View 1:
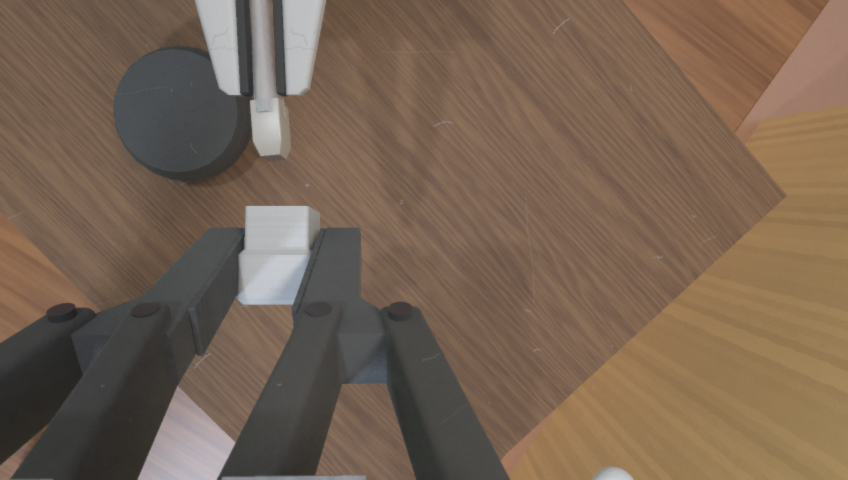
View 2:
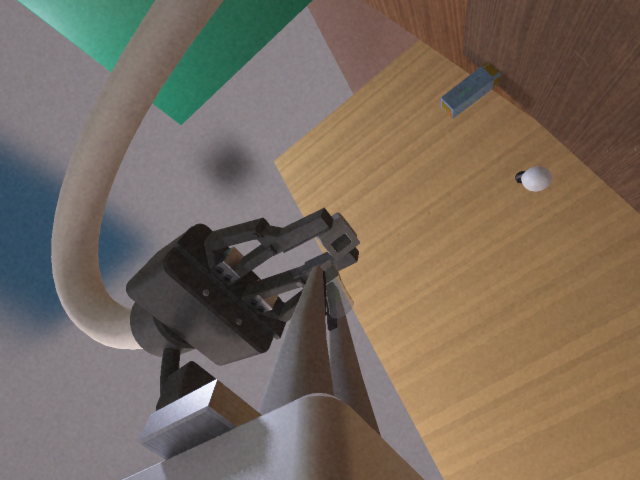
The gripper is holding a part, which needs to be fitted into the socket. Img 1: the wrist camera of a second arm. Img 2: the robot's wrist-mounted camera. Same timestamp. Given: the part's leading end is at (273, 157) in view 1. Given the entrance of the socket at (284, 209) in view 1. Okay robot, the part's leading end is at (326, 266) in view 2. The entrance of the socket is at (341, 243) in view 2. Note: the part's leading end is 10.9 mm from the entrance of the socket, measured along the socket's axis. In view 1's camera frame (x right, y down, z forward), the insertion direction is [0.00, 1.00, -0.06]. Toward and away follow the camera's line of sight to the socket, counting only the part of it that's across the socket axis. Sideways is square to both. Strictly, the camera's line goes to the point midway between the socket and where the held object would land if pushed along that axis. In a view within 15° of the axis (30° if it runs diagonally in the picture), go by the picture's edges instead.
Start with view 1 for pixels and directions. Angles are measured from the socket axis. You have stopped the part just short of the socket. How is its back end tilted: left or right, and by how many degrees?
Left, 5°

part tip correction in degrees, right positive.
-5

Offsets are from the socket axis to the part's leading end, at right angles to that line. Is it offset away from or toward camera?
Toward

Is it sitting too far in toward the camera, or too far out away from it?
Too far in toward the camera

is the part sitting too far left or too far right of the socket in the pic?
too far left

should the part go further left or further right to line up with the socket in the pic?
further right

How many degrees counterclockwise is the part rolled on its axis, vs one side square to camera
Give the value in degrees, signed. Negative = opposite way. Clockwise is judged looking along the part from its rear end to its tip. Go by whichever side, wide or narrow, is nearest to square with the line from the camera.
-15

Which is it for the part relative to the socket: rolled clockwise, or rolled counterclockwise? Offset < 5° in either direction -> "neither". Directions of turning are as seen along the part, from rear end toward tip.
neither
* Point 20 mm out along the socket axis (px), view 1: (285, 134)
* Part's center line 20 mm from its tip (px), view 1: (267, 75)
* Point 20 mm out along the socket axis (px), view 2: (350, 256)
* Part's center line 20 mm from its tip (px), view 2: (331, 280)
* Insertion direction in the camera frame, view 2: [-0.17, -0.34, 0.92]
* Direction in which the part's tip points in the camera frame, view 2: [-0.12, -0.28, 0.95]
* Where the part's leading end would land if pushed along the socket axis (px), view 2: (322, 258)
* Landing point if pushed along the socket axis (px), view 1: (273, 203)

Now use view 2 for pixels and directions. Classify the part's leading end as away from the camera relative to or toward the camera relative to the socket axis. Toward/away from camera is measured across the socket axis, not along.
Away

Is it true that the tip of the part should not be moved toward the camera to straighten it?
No

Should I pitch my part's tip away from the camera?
No.
